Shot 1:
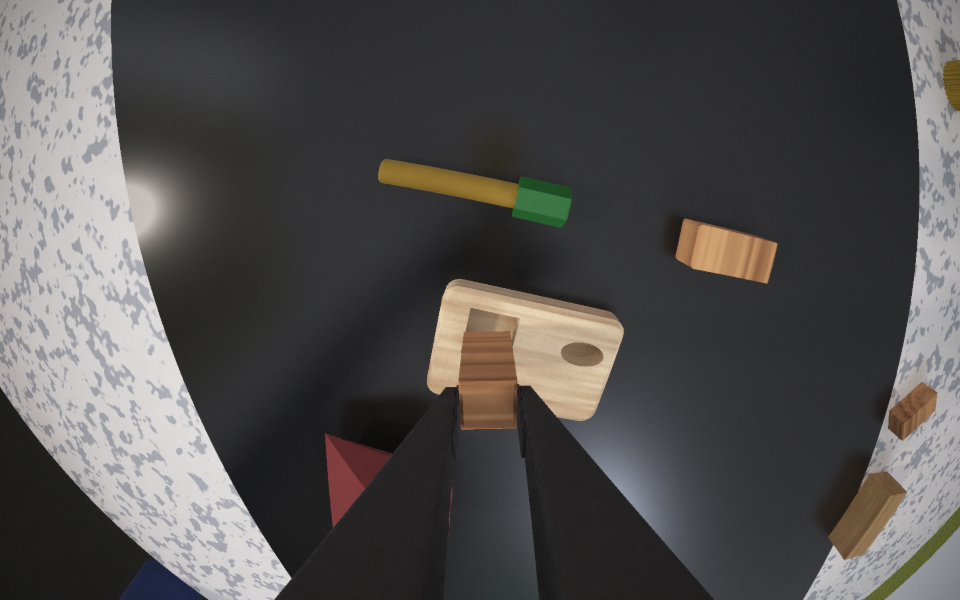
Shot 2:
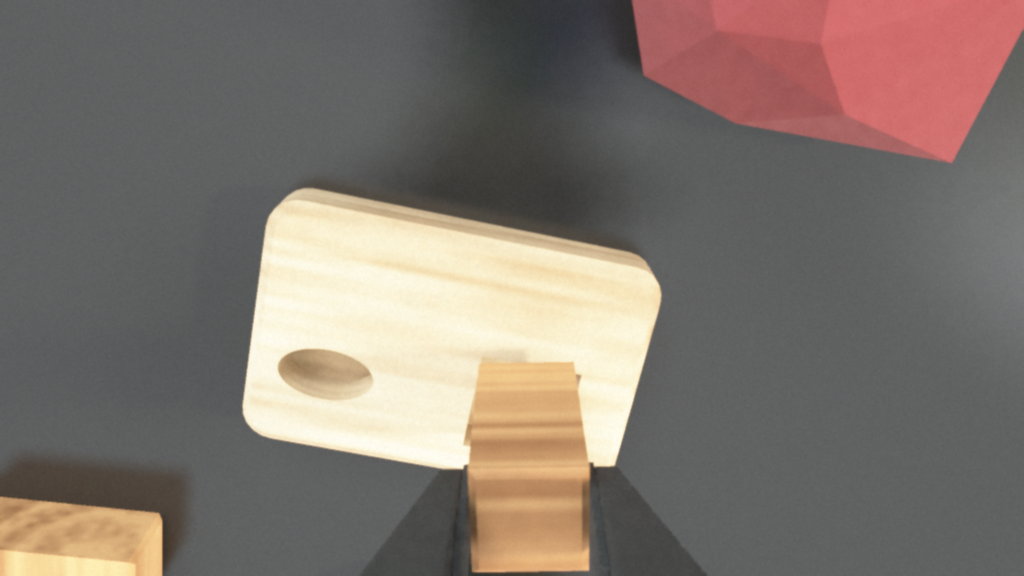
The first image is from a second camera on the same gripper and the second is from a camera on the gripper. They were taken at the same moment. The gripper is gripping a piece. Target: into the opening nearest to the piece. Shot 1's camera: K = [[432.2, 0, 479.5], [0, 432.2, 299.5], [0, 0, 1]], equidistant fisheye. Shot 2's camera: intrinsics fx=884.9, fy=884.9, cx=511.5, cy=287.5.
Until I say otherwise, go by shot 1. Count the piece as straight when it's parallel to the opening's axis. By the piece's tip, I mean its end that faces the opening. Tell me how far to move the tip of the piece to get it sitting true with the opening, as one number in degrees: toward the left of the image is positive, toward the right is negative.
-2°
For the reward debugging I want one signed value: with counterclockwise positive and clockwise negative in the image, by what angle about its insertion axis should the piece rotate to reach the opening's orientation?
-13°
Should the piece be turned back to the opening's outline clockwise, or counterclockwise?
clockwise
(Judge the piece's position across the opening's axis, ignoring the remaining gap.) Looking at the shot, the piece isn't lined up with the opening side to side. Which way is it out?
Left
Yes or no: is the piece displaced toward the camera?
No
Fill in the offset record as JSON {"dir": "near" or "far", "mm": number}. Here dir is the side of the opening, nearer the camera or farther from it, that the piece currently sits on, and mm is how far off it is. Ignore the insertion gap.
{"dir": "far", "mm": 3.9}
